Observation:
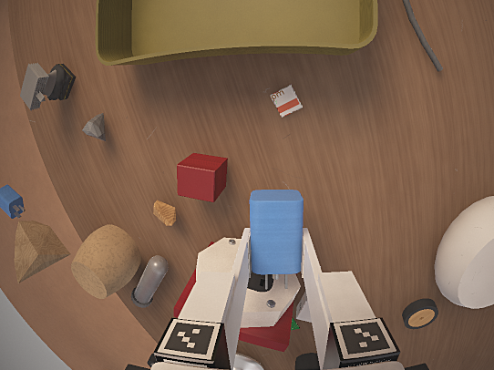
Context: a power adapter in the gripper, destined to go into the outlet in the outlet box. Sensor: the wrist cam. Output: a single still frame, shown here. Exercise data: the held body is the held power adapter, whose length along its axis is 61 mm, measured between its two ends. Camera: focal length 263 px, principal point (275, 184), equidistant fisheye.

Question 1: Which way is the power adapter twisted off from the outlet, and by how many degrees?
Counterclockwise, 7°

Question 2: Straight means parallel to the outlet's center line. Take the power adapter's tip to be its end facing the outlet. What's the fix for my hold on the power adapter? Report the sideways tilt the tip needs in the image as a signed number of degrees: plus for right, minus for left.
-19°

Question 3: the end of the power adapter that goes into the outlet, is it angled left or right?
right

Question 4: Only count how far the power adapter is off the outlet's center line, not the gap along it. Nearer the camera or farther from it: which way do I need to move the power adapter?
Farther from it.

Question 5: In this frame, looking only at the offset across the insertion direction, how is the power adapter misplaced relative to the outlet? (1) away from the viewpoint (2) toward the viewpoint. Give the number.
2

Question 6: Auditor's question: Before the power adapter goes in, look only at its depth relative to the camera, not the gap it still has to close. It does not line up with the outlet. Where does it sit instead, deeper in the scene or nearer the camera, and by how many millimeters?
Nearer the camera, 12.8 mm

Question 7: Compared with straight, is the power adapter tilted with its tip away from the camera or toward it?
It's tilted with its tip toward the camera.

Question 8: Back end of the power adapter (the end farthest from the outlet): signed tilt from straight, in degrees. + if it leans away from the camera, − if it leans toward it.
11°

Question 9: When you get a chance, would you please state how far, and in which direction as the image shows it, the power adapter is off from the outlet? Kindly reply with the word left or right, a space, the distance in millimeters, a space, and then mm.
right 15.5 mm

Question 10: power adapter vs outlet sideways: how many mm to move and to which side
15.5 mm, left
